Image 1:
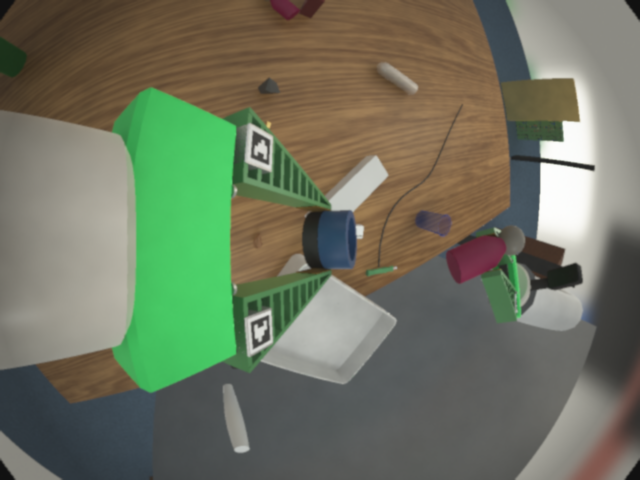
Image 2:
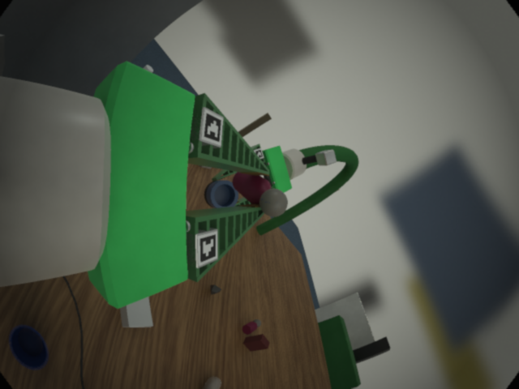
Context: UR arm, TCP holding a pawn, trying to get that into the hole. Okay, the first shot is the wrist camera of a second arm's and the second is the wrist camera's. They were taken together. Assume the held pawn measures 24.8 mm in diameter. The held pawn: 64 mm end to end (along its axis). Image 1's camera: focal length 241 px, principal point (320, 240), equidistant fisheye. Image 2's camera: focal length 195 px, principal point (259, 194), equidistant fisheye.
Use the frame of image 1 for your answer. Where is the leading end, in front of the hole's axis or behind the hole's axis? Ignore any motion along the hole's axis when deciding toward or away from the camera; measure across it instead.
behind
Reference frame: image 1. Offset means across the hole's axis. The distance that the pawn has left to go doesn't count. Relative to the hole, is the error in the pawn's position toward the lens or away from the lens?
Away from the lens
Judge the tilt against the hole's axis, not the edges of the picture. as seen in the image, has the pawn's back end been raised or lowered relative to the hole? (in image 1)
it's been raised.
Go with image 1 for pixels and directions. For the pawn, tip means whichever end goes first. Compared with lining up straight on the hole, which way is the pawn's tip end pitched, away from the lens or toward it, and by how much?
Toward the lens, 6°
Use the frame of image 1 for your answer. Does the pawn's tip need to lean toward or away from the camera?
It needs to lean away from the camera.
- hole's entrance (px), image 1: (352, 239)
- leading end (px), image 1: (453, 267)
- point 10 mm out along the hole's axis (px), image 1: (366, 239)
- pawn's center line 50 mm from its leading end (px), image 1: (508, 242)
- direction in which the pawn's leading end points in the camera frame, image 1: [-0.92, 0.35, 0.17]
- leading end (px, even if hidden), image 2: (243, 180)
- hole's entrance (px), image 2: (224, 195)
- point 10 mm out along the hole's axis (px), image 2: (227, 195)
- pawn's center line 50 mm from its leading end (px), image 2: (271, 200)
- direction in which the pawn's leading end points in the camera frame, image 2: [-0.51, -0.39, 0.77]
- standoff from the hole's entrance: 7.1 cm
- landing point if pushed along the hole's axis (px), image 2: (218, 181)
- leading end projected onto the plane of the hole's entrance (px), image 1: (353, 268)
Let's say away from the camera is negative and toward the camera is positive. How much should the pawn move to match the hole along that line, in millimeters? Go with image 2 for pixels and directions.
-10 mm
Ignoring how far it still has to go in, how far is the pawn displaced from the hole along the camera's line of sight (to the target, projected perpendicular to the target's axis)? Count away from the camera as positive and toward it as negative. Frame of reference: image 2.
-10 mm
